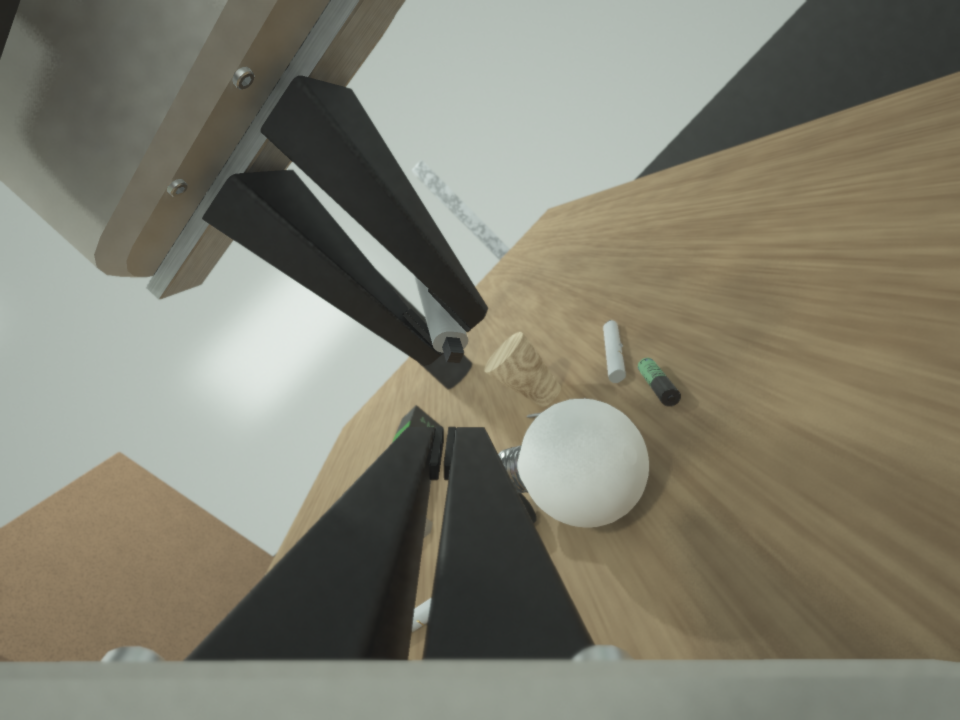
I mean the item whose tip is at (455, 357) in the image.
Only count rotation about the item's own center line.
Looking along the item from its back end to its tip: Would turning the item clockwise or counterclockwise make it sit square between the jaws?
Counterclockwise
